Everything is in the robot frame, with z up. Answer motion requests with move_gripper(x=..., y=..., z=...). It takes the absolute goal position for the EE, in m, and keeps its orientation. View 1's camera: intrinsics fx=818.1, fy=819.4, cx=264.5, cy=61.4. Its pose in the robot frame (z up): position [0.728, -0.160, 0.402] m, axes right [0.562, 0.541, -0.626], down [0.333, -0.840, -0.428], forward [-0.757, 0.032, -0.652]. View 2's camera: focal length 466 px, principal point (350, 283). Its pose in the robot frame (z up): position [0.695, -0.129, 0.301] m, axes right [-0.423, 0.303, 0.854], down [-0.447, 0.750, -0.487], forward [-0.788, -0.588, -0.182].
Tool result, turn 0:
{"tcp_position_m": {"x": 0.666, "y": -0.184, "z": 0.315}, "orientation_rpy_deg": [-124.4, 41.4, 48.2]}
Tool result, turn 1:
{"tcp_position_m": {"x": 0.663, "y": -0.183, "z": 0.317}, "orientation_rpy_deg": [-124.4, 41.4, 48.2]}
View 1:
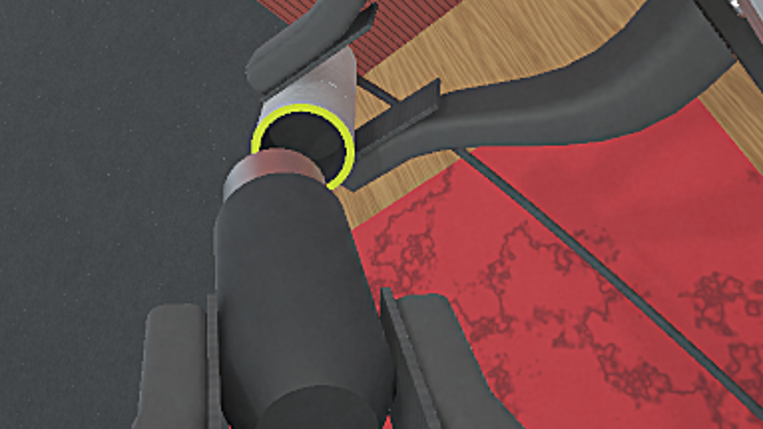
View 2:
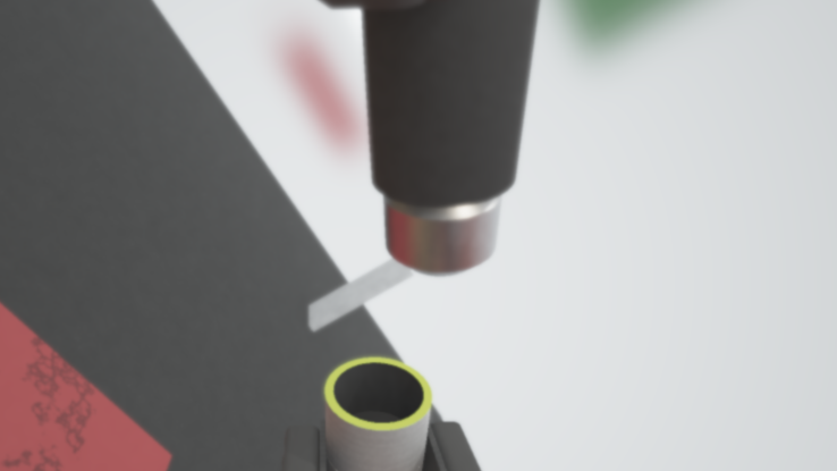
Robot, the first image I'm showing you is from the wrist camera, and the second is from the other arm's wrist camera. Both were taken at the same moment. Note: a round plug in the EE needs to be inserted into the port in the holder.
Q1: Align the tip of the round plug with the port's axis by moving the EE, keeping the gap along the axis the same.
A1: move_gripper(x=0.665, y=-0.188, z=0.310)
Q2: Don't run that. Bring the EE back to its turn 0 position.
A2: move_gripper(x=0.666, y=-0.184, z=0.315)
